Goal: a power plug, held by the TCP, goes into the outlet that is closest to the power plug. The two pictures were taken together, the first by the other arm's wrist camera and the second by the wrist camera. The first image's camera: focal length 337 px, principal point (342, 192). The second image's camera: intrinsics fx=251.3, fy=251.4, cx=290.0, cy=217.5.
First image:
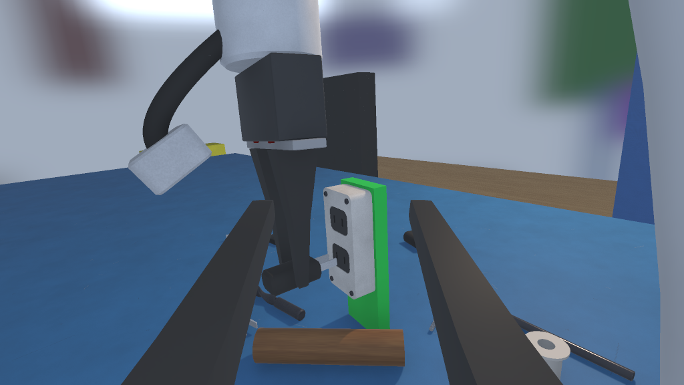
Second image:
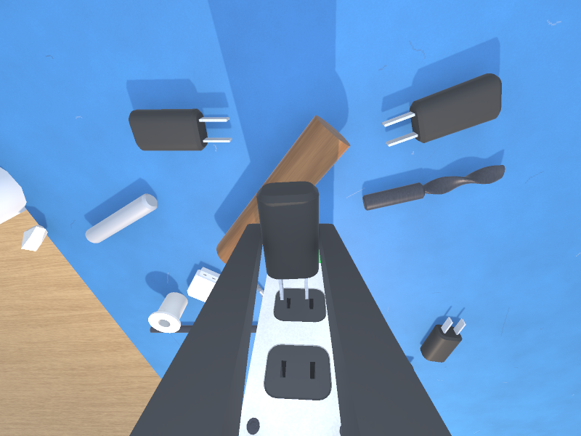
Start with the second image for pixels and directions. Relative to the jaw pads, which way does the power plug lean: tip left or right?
right
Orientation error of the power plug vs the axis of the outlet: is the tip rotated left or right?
right
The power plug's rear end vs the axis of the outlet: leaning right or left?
left
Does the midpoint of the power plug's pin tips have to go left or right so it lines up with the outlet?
right
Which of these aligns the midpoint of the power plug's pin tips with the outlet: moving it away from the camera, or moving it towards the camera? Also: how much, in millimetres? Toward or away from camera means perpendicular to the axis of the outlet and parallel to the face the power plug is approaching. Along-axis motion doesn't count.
away, 2.8 mm
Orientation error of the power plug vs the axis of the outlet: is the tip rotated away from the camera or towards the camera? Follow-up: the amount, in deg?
towards, 1.4 degrees
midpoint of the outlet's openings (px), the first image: (340, 258)
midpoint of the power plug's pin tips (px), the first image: (332, 259)
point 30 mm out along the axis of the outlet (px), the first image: (310, 268)
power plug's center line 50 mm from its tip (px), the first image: (279, 279)
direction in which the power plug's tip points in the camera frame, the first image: [0.82, -0.21, 0.53]
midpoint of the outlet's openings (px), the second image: (299, 303)
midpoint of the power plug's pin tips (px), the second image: (294, 295)
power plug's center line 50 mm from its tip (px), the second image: (288, 210)
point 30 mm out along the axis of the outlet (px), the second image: (299, 262)
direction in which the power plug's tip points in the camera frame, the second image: [0.05, 0.86, 0.50]
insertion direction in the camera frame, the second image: [0.03, 0.85, 0.53]
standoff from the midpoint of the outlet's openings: 9.7 mm
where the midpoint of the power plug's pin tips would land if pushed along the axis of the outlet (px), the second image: (294, 307)
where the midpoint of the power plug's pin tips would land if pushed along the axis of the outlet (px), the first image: (342, 256)
